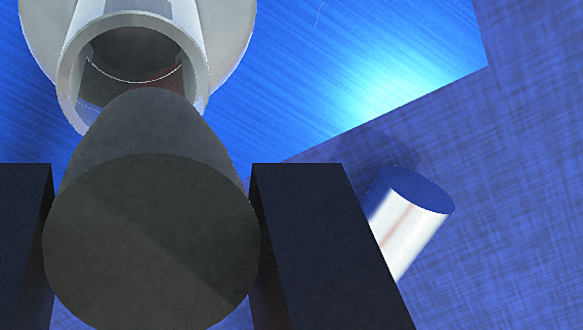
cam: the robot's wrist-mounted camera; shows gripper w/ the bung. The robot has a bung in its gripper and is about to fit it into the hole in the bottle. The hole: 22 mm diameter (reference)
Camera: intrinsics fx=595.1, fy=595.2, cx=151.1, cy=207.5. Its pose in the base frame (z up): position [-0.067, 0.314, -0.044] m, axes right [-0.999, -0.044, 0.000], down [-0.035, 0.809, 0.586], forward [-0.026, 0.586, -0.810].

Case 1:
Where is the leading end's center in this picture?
(149, 143)

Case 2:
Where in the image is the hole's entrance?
(132, 88)

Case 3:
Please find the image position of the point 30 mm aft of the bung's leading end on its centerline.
(151, 246)

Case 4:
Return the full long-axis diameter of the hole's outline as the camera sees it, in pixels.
127 px

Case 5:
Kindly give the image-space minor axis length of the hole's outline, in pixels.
118 px

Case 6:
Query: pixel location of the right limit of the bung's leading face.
(206, 145)

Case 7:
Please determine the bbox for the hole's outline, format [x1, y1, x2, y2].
[69, 26, 196, 143]

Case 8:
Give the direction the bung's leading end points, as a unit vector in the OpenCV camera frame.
[-0.01, -0.46, 0.89]

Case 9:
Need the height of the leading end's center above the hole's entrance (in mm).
16.5 mm

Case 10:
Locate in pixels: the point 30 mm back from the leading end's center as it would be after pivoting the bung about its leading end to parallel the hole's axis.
(148, 278)

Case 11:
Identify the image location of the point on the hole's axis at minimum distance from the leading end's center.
(130, 135)

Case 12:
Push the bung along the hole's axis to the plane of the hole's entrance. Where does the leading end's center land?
(149, 96)

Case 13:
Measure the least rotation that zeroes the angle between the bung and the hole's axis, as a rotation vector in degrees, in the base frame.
[-8, 0, 0]

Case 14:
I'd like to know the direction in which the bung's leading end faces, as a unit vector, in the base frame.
[0.00, 0.15, -0.99]

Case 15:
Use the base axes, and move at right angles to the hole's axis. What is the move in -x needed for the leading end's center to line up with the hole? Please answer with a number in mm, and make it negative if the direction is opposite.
-3.0

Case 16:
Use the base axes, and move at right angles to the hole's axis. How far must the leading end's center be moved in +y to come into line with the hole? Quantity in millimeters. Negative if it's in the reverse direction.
-1.2

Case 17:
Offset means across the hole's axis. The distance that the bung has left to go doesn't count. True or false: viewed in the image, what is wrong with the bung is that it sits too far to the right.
True

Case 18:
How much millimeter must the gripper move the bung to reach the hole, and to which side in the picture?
3.0 mm to the left

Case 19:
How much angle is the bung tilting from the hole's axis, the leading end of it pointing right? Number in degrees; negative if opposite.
0

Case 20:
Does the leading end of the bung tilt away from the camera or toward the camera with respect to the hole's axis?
away

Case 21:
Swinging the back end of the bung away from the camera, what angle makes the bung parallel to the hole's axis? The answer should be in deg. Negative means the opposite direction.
8

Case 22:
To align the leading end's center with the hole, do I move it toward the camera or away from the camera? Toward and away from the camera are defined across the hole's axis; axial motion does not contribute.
toward

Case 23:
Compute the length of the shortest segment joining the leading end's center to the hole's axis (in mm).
3.2 mm
